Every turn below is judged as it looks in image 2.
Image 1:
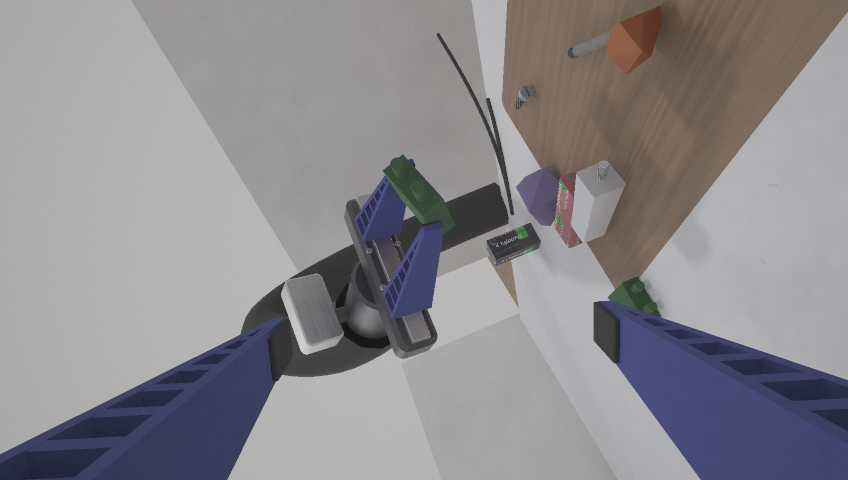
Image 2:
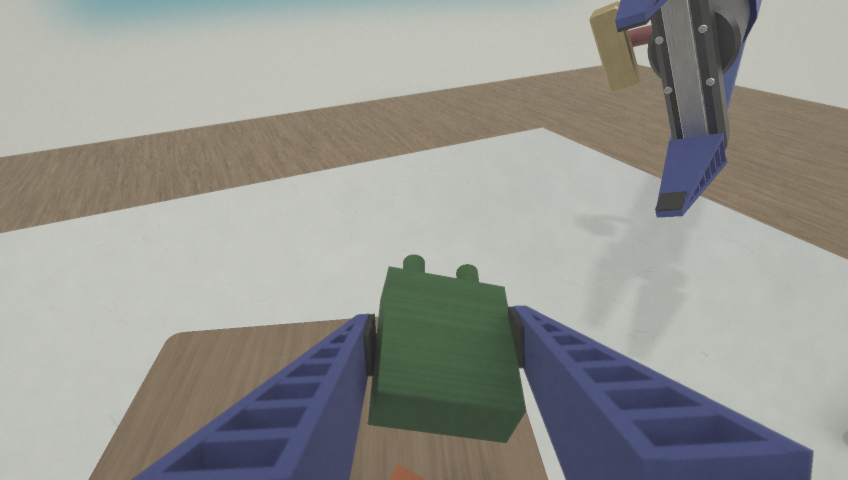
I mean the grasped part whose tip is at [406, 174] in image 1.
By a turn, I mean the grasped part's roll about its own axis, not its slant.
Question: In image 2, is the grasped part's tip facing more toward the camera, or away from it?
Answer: Away

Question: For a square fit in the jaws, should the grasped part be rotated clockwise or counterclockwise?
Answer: Counterclockwise
